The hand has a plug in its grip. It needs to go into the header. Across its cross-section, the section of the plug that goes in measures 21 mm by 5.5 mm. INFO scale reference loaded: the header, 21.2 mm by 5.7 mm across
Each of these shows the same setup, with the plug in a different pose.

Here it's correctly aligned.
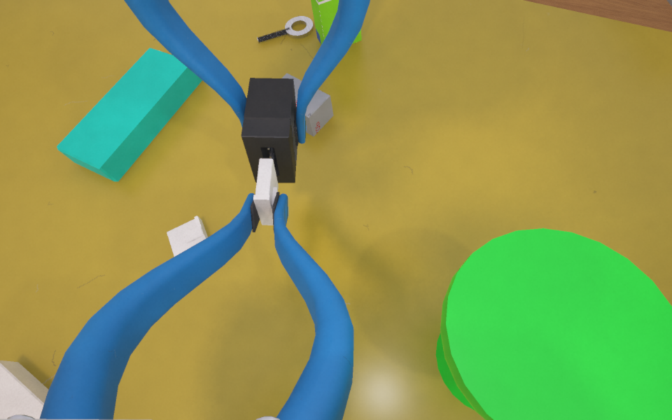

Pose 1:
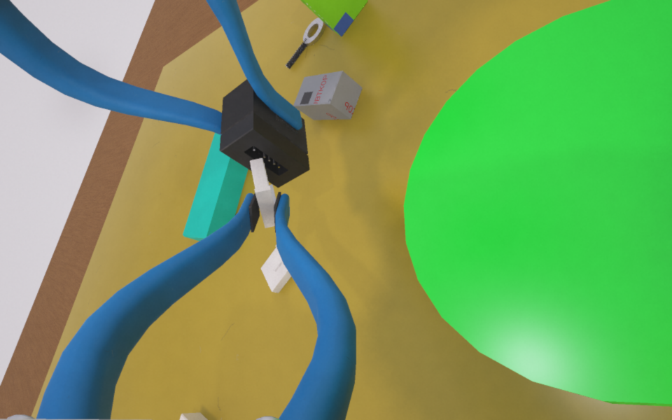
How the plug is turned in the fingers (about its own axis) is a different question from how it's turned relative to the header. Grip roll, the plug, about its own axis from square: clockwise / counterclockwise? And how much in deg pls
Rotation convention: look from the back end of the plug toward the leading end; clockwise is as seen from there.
Counterclockwise, 3°

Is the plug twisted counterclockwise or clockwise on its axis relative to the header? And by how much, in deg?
Clockwise, 35°

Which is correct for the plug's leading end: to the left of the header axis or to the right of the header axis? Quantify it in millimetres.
Left, 3 mm

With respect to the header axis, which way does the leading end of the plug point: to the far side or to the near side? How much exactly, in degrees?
Far side, 8°

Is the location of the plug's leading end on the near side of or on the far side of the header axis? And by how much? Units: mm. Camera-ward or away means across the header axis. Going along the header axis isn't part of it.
Far side, 8 mm

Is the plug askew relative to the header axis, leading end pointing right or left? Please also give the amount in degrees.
Left, 8°

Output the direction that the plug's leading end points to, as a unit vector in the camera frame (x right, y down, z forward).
[-0.27, -0.74, 0.62]

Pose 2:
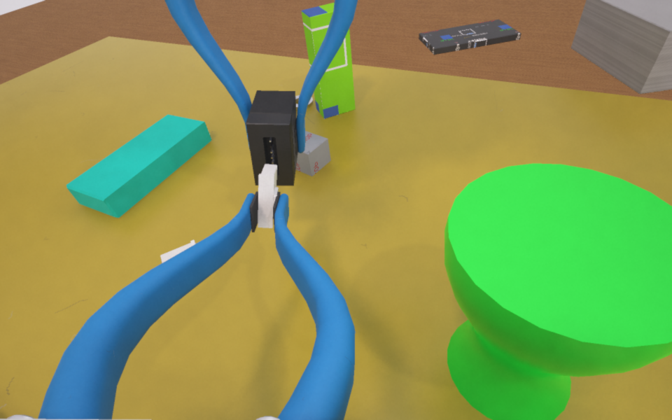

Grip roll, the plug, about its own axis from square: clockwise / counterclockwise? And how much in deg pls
Clockwise, 4°

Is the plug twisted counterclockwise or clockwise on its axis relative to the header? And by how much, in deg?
Clockwise, 5°

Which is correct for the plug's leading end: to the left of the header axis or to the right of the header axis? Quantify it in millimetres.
Right, 2 mm

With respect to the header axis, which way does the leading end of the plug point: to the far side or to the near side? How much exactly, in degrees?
Far side, 20°

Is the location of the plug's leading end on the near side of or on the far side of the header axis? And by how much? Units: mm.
Far side, 7 mm

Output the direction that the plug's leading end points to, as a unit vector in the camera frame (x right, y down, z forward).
[-0.06, -0.39, 0.92]

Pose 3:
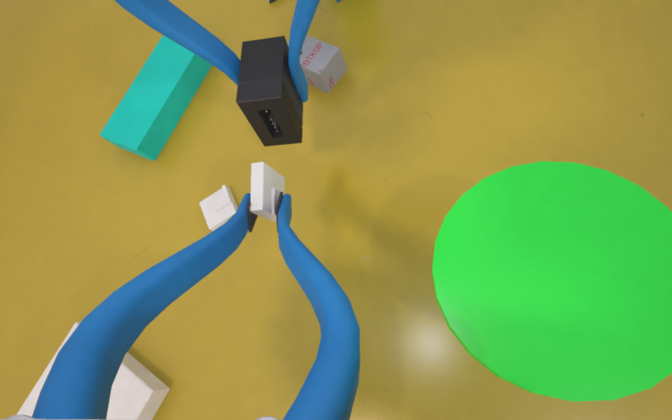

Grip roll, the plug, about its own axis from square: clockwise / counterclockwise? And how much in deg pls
Counterclockwise, 17°

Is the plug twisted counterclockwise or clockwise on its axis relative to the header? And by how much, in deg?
Counterclockwise, 7°

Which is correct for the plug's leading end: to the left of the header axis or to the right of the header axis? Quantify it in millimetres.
0 mm

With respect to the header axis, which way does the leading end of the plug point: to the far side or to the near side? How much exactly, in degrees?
Near side, 8°

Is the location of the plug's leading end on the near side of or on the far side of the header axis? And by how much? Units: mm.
0 mm

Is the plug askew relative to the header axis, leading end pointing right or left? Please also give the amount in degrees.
Left, 3°

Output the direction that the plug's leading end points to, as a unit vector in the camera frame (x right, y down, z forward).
[-0.03, -0.97, 0.22]

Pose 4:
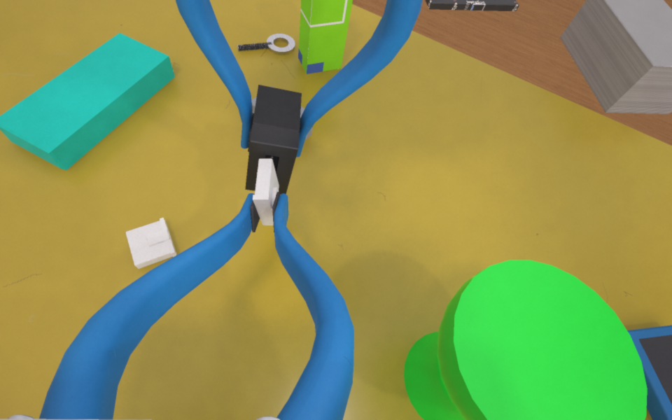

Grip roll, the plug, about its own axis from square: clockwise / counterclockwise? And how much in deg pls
Counterclockwise, 1°

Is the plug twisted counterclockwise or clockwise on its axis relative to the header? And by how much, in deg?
Counterclockwise, 15°

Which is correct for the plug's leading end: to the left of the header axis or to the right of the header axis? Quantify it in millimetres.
0 mm

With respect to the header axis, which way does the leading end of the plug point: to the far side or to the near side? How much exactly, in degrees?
Near side, 4°

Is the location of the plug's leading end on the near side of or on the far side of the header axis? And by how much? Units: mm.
0 mm

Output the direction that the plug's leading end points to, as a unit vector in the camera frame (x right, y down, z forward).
[0.01, -0.89, 0.47]

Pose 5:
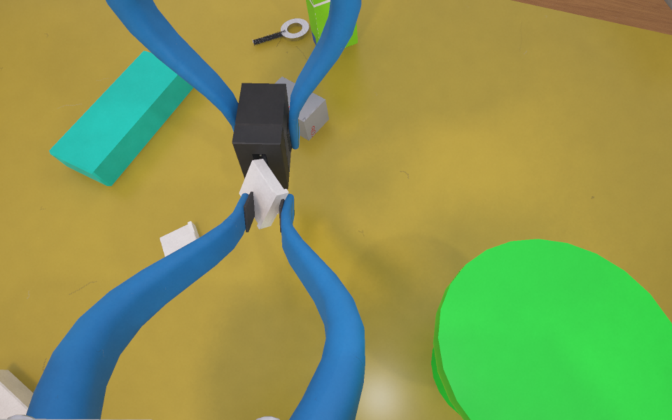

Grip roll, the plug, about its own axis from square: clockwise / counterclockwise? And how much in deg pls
Clockwise, 29°

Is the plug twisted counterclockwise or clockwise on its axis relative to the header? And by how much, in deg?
Clockwise, 29°

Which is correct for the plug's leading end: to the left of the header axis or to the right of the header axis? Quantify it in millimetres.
Left, 5 mm

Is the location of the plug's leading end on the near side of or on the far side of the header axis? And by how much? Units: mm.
Far side, 1 mm

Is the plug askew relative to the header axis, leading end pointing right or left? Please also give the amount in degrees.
Left, 34°

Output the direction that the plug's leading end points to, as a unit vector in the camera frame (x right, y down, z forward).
[-0.55, -0.76, 0.34]

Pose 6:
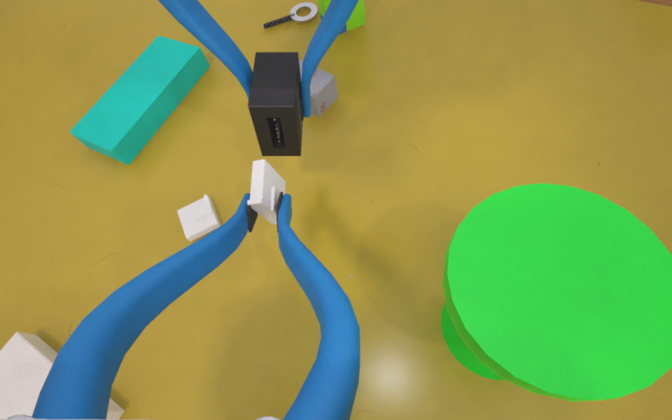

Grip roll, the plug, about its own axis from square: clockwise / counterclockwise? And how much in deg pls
Counterclockwise, 18°

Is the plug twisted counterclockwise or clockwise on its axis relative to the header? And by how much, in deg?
Counterclockwise, 17°

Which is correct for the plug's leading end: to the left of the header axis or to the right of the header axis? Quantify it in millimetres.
Left, 1 mm

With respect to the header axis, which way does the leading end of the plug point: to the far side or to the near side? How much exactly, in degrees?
Near side, 5°

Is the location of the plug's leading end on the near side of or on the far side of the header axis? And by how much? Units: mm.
Far side, 1 mm

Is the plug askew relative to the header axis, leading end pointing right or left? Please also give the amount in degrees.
Left, 2°

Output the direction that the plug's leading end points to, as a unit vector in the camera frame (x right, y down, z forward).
[-0.01, -0.92, 0.38]

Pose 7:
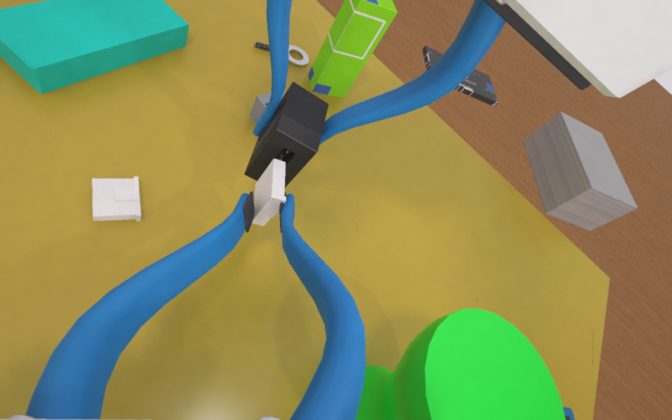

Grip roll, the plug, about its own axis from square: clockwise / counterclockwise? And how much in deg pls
Clockwise, 30°

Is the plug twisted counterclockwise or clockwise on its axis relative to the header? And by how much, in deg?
Counterclockwise, 2°

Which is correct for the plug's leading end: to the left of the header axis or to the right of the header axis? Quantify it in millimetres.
Left, 2 mm

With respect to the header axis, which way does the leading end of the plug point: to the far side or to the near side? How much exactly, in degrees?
Near side, 3°

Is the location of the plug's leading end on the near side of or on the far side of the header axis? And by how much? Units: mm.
Far side, 3 mm

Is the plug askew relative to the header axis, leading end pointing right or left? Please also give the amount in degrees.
Left, 11°

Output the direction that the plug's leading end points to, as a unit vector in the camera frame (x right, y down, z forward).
[-0.04, -0.86, 0.51]
